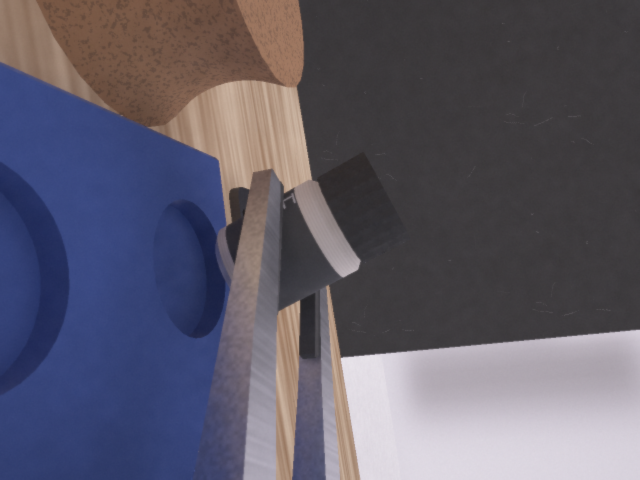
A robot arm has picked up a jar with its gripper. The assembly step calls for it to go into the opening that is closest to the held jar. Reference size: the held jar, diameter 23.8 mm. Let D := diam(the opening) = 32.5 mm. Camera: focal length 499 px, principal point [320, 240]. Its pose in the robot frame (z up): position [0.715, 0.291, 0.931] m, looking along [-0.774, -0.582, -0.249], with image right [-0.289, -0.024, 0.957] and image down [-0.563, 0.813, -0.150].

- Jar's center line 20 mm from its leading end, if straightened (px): [318, 264]
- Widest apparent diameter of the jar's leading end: 82 px
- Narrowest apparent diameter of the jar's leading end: 27 px
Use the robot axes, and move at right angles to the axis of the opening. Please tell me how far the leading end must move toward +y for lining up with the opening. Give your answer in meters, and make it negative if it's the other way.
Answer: 0.0004
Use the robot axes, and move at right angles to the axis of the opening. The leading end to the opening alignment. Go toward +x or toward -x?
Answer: +x
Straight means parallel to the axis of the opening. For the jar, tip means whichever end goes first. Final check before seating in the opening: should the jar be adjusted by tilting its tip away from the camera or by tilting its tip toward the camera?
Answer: It should be adjusted by tilting its tip 5° away from the camera.
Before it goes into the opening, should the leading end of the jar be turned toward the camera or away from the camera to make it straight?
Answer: away
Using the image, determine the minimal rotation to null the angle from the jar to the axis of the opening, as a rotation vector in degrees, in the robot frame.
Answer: [-19, -8, 0]
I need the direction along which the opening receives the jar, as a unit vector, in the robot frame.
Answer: [0.00, 0.00, -1.00]
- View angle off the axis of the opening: 61°
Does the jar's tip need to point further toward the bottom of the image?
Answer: No
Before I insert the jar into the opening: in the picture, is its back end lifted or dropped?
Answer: Lifted
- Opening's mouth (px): [193, 267]
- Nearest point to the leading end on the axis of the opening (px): [227, 262]
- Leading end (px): [239, 275]
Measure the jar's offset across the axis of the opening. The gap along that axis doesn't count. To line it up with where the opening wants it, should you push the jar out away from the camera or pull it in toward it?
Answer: Pull in
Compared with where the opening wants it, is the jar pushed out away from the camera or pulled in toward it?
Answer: Pushed out
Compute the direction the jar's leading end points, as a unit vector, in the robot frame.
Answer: [-0.13, 0.32, -0.94]
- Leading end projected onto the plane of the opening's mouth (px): [207, 280]
